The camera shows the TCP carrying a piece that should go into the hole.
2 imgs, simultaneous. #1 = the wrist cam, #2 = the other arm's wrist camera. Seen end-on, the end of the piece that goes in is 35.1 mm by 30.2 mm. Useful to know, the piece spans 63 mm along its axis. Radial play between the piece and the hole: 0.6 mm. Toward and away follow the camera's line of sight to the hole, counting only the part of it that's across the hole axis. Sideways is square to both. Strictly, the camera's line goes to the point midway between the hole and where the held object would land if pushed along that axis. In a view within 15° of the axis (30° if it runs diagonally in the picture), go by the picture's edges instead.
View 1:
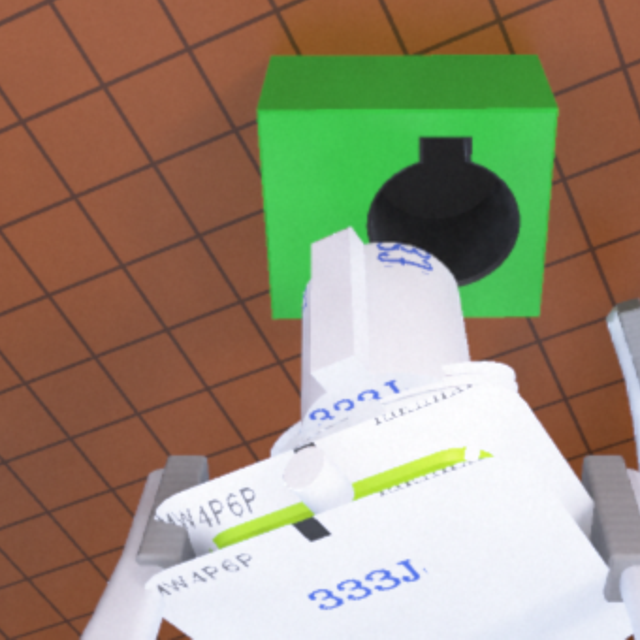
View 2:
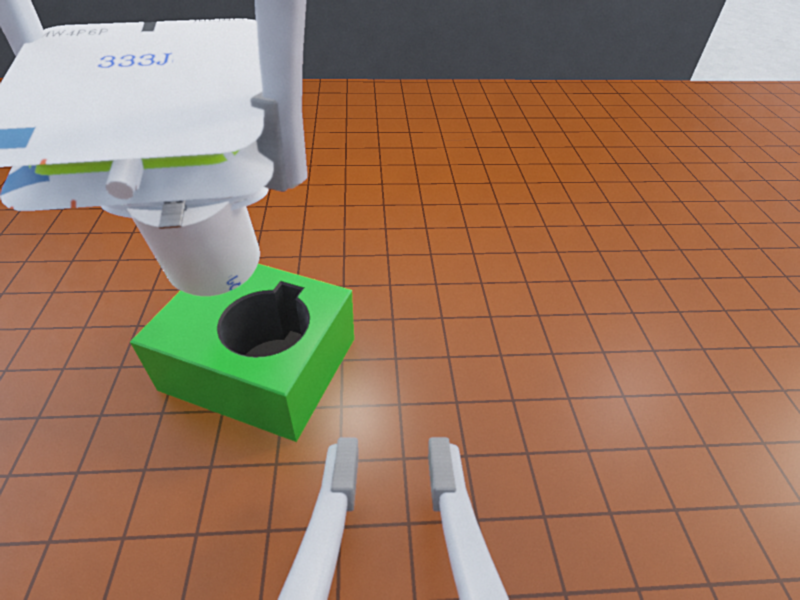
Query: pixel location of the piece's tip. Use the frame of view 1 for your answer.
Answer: [380, 298]

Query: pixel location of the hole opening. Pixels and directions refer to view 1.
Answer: [443, 225]

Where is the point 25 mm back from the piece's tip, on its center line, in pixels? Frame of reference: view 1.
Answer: [388, 399]

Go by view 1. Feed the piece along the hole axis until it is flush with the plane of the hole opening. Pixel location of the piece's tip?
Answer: [380, 230]

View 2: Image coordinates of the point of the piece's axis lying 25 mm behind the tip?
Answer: [189, 206]

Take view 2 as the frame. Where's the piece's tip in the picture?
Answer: [214, 261]

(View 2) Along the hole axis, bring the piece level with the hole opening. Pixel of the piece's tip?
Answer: [230, 313]

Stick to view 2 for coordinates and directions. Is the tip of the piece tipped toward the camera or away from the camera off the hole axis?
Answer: away

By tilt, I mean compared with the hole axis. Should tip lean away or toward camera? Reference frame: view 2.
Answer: toward

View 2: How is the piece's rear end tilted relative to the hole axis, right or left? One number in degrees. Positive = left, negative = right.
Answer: 4

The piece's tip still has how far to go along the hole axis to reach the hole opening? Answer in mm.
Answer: 25 mm

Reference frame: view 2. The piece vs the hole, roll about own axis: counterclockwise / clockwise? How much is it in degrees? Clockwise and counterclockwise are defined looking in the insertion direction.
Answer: counterclockwise, 28°

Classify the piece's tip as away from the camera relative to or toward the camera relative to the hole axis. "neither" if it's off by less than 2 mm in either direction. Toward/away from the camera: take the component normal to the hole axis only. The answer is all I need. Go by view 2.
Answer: away

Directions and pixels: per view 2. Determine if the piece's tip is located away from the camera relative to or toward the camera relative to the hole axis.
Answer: away

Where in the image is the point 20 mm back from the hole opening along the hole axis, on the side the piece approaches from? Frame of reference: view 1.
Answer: [449, 278]

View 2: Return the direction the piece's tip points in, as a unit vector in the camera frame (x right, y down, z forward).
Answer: [-0.02, 0.57, 0.82]

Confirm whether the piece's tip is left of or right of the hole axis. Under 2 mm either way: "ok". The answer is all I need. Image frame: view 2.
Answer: left

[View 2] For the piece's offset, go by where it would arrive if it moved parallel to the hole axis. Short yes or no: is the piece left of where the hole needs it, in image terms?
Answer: Yes

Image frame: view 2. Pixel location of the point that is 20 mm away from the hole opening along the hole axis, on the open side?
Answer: [254, 281]

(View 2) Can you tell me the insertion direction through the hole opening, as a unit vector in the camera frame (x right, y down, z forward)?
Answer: [-0.03, 0.70, 0.72]

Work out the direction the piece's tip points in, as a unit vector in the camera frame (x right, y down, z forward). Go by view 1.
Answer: [-0.06, -0.62, 0.78]

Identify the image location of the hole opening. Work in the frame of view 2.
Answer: [264, 321]
